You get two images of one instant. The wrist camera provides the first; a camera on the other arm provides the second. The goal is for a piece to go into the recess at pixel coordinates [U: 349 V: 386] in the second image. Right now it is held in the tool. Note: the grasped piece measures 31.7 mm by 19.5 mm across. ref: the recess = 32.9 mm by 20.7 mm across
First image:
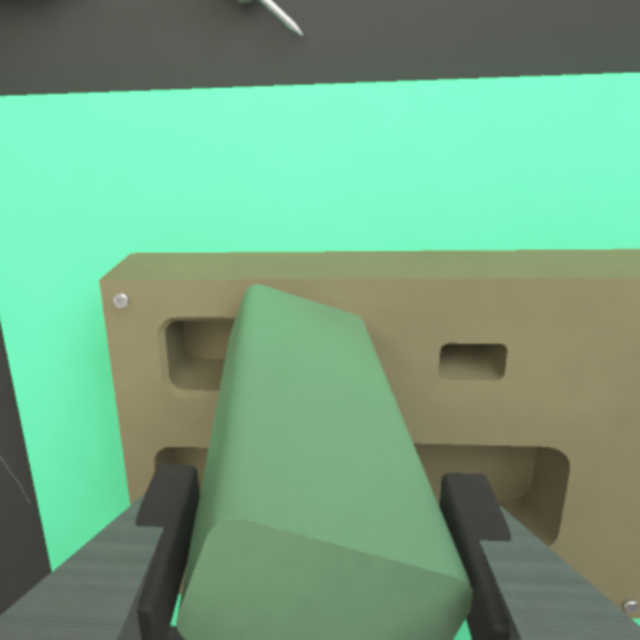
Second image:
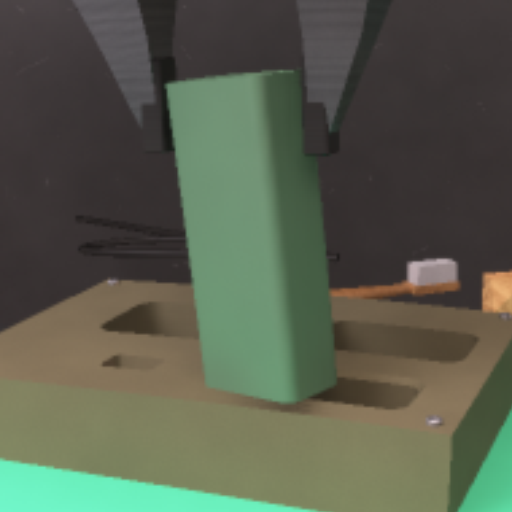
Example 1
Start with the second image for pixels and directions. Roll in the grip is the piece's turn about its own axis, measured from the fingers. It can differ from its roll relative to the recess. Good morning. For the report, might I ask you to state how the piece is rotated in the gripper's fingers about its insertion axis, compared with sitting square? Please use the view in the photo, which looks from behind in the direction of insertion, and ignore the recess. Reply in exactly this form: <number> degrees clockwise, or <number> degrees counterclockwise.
20 degrees clockwise
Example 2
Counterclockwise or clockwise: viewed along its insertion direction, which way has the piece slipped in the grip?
It has slipped clockwise in the grip.
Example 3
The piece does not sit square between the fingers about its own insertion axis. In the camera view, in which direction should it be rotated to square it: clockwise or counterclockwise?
Counterclockwise
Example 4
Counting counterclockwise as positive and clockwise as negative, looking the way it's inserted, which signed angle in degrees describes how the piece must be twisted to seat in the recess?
20°
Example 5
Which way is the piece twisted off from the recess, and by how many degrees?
Clockwise, 20°
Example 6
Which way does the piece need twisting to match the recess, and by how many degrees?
Counterclockwise, 20°
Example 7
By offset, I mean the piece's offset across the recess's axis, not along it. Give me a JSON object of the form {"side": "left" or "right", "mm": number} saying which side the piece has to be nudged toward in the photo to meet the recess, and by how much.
{"side": "right", "mm": 20.2}
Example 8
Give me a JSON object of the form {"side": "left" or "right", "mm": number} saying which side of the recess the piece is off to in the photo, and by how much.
{"side": "left", "mm": 20.2}
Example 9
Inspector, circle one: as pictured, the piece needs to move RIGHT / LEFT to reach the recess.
Right
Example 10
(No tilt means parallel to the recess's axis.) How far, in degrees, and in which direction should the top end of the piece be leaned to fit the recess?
4° to the right
